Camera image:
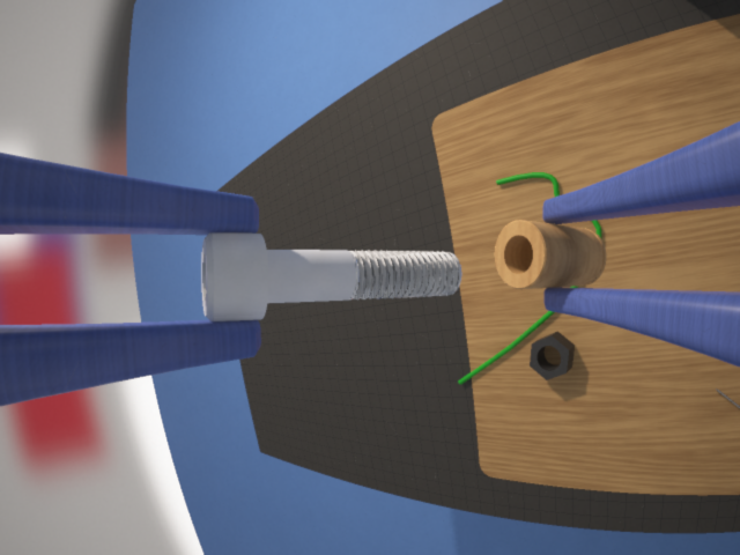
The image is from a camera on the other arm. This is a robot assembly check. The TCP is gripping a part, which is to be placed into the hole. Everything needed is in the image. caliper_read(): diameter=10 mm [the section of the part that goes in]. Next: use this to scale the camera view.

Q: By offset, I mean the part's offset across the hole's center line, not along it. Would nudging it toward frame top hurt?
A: No
